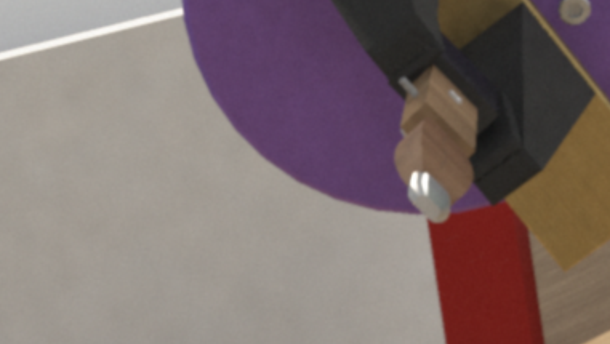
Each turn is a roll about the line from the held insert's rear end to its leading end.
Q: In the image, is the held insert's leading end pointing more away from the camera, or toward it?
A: toward

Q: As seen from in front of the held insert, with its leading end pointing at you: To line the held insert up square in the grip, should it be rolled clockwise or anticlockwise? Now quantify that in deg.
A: clockwise, 7°

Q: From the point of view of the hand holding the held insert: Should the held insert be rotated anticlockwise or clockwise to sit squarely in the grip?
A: anticlockwise

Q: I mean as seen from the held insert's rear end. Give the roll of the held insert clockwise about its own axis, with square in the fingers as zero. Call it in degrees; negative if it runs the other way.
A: 7

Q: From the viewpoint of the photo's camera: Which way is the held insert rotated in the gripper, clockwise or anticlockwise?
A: anticlockwise
